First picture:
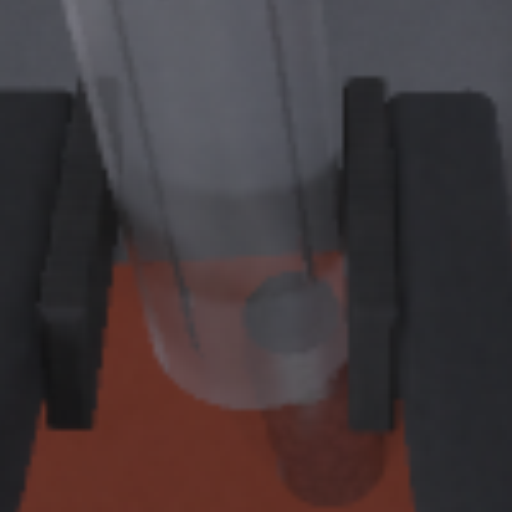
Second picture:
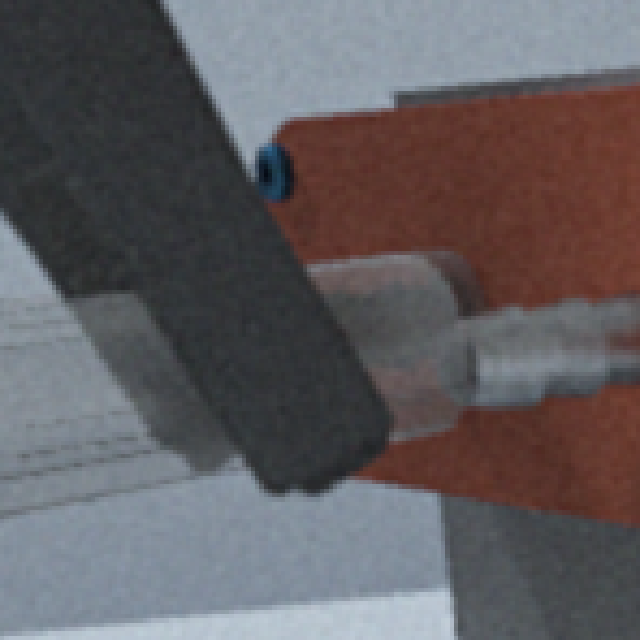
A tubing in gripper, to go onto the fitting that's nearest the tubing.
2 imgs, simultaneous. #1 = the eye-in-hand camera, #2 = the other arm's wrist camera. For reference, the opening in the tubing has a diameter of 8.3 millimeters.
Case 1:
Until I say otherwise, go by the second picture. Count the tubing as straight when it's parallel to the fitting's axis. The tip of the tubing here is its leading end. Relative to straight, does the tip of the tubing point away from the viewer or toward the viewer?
toward
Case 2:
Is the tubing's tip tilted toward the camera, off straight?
Yes.
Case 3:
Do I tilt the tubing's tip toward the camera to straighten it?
No.
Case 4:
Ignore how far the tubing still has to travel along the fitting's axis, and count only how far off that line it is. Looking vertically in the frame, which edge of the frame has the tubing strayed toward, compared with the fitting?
The top edge
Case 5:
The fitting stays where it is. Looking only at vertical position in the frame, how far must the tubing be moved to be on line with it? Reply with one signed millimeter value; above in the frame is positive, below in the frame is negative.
-2 mm
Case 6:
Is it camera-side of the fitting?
Yes.
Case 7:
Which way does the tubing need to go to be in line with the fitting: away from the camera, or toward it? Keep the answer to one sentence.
It needs to go away from the camera.
